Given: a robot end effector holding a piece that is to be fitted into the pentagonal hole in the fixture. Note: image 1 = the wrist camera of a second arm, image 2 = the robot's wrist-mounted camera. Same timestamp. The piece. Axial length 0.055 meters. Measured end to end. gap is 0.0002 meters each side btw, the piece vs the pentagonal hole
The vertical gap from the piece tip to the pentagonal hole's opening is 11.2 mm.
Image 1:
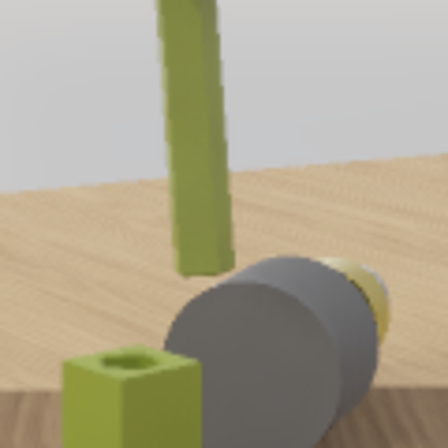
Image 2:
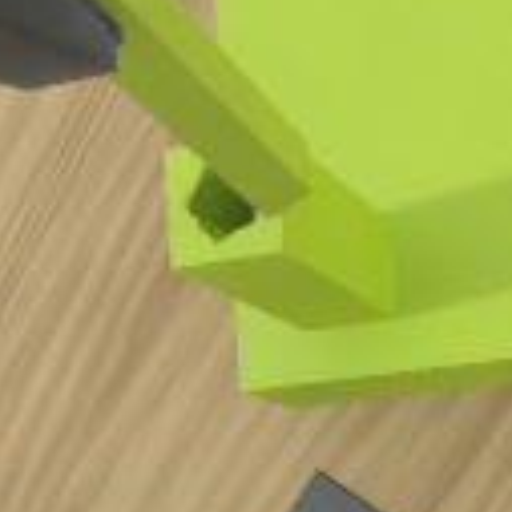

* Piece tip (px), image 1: [203, 273]
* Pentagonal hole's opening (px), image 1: [130, 361]
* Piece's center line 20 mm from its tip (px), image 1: [193, 131]
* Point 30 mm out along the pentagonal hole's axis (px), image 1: [128, 145]
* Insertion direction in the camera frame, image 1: [0.00, 0.97, 0.24]
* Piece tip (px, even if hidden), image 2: [278, 177]
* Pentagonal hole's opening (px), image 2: [222, 199]
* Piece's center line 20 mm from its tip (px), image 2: [193, 94]
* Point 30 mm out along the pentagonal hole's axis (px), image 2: [90, 118]
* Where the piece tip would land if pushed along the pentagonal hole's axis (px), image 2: [316, 205]
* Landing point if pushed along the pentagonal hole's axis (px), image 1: [203, 351]

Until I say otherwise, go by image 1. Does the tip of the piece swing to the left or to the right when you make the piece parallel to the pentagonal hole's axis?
Left

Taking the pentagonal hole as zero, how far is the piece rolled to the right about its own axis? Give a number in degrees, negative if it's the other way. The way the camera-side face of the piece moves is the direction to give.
4

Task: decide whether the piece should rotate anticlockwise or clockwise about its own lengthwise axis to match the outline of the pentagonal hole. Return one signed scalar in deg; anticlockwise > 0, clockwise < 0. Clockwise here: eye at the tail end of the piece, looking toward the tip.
-4

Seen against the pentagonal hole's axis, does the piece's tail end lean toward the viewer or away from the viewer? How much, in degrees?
Away, 5 degrees

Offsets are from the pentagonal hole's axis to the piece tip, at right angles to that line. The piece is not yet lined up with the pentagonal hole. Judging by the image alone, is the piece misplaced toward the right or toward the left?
Toward the right

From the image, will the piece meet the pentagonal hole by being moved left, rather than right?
Yes

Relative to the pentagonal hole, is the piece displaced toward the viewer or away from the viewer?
Away from the viewer

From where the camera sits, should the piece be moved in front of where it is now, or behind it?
in front

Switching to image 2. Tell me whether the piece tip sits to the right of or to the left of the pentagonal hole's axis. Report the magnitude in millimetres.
Right, 11 mm
